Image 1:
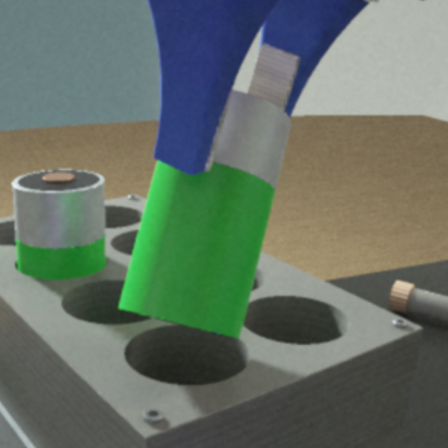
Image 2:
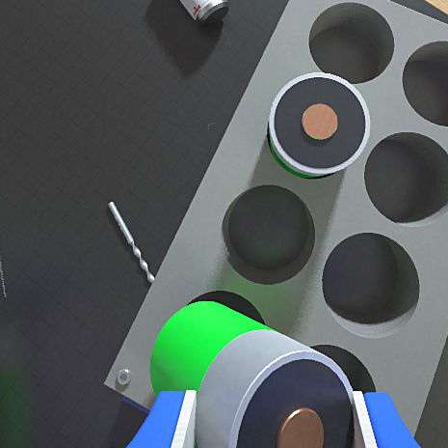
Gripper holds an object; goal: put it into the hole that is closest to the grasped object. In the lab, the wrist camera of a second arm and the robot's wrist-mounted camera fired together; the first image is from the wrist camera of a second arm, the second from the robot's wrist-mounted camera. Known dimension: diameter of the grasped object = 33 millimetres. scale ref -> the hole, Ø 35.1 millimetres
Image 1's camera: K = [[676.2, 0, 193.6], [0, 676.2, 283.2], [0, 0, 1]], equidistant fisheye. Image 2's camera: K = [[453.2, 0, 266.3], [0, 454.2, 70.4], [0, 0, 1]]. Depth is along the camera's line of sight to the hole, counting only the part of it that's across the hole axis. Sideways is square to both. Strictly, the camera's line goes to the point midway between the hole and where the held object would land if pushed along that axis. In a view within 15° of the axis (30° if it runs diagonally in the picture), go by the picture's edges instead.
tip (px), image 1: (178, 324)
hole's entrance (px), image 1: (187, 352)
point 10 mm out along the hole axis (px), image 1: (188, 320)
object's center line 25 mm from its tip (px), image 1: (201, 233)
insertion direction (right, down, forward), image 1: [-0.03, 0.92, 0.39]
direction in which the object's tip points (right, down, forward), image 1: [-0.25, 0.97, -0.06]
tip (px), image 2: (199, 356)
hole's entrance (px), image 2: (219, 345)
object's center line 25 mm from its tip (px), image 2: (230, 382)
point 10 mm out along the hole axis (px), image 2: (215, 355)
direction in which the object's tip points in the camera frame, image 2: [-0.48, 0.24, 0.85]
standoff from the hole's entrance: 10.8 mm
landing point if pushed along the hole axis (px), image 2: (204, 345)
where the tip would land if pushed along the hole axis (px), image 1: (178, 360)
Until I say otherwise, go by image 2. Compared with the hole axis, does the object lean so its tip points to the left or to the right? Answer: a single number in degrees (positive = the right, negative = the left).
-26
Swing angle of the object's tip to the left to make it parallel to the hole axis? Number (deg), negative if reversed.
-26
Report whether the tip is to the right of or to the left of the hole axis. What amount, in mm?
4.7 mm left
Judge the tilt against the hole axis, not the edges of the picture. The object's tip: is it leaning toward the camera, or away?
away
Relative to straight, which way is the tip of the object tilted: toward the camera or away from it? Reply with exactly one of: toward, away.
away
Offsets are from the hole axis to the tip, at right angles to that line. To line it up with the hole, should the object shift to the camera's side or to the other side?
the camera's side
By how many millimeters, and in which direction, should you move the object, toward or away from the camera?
2.0 mm toward the camera
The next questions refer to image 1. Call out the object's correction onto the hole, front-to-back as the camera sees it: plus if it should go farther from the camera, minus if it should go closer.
+4.5 mm
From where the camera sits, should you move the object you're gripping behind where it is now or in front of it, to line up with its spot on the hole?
Behind
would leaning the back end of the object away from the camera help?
no
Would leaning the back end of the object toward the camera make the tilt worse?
No
